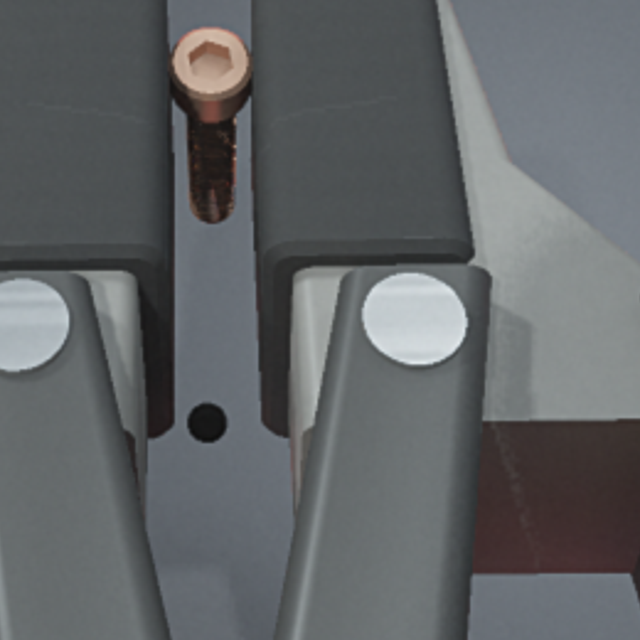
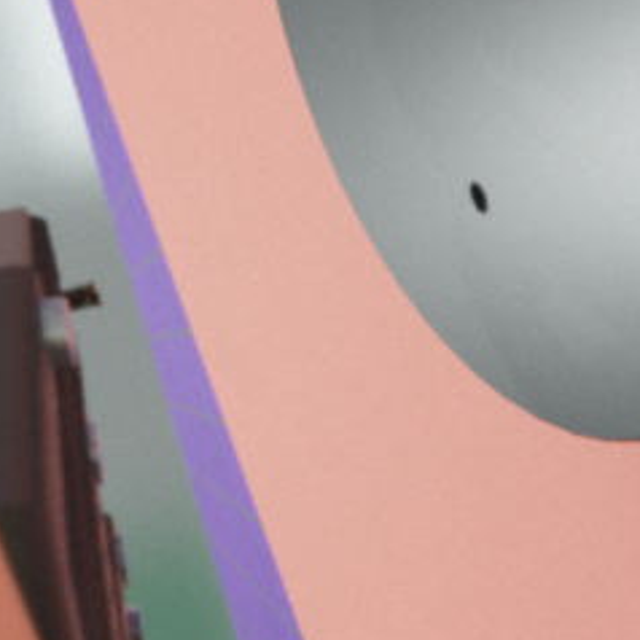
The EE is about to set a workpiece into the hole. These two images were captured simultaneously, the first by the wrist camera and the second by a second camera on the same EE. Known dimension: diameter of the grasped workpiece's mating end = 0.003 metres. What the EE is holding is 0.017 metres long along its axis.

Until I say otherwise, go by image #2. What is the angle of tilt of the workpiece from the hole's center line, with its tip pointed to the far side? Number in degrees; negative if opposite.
0
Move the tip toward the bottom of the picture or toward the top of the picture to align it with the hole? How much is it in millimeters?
down, 1 mm
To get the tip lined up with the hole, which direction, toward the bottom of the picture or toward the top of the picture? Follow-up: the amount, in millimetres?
down, 1 mm
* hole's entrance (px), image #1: (207, 422)
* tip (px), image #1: (212, 203)
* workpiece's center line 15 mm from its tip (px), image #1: (210, 81)
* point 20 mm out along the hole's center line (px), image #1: (203, 321)
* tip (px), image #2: (98, 293)
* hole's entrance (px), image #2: (478, 197)
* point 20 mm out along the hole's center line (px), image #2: (277, 251)
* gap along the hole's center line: 38 mm
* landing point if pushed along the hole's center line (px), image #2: (478, 190)
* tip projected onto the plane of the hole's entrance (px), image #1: (217, 420)
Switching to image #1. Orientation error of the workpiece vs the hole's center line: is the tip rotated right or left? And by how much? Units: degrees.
0 degrees
